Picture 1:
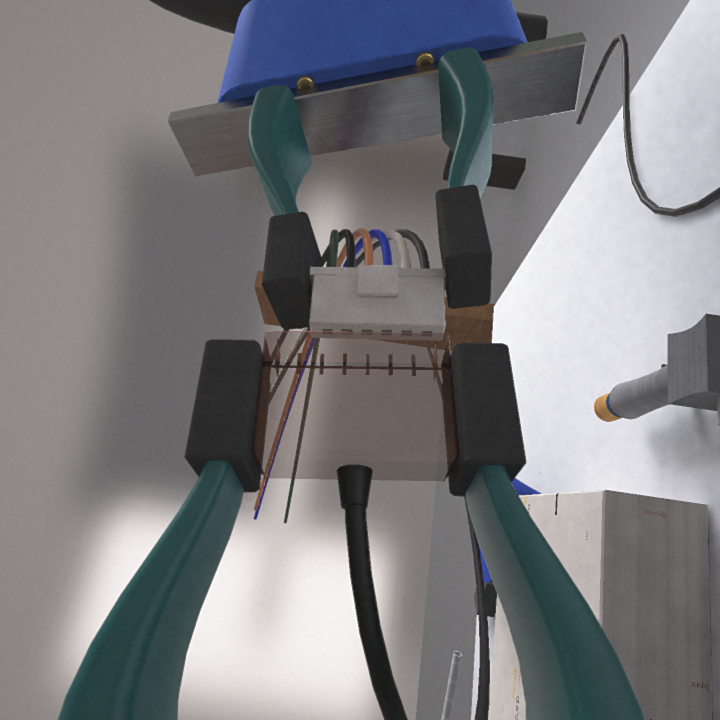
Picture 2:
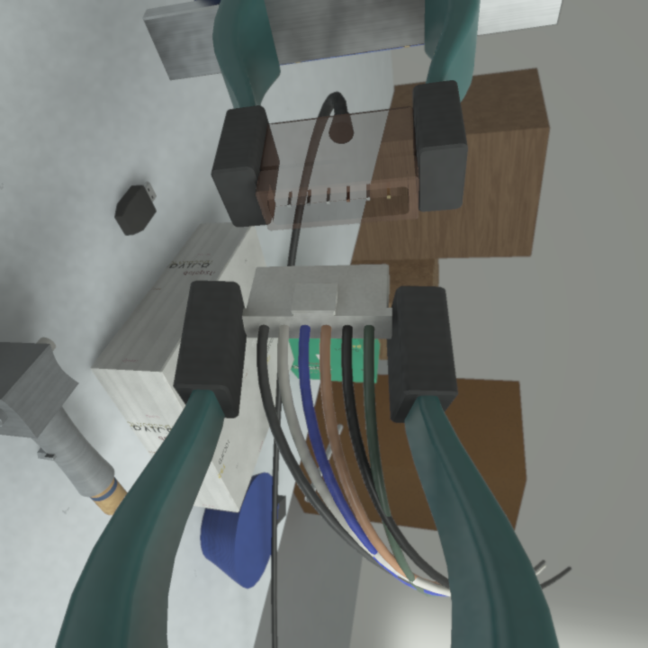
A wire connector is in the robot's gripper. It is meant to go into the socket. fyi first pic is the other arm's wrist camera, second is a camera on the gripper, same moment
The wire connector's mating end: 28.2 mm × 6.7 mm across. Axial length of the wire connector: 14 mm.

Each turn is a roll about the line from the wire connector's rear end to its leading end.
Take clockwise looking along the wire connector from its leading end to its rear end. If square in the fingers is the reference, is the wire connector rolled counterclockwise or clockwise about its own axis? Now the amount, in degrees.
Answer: Clockwise, 8.3°

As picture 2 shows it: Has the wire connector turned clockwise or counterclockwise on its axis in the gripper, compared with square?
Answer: Counterclockwise

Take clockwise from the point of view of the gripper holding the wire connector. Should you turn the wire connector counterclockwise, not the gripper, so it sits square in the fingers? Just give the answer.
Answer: No
